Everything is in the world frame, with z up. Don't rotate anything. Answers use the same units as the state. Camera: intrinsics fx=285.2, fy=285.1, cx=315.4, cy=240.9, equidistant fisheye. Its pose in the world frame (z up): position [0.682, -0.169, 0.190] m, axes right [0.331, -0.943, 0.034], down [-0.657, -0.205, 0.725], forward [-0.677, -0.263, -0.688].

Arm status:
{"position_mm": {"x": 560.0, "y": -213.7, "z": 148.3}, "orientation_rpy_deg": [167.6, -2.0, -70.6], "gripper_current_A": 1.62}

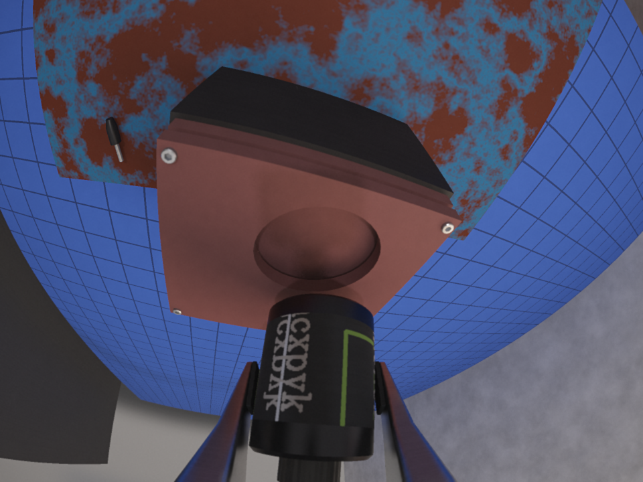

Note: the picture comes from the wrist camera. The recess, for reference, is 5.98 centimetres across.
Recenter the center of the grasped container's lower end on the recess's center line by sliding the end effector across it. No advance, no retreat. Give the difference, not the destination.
{"x": 24.0, "y": 9.9, "z": 0.0}
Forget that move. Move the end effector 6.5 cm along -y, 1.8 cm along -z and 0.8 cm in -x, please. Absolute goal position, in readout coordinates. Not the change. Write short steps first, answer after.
Now at {"x": 560.0, "y": -213.7, "z": 148.3}
Move by {"x": -8.0, "y": -65.0, "z": -18.0}
x: 560.0 - 8.0 = 552.0
y: -213.7 - 65.0 = -278.7
z: 148.3 - 18.0 = 130.3
Answer: {"x": 552.0, "y": -278.7, "z": 130.3}
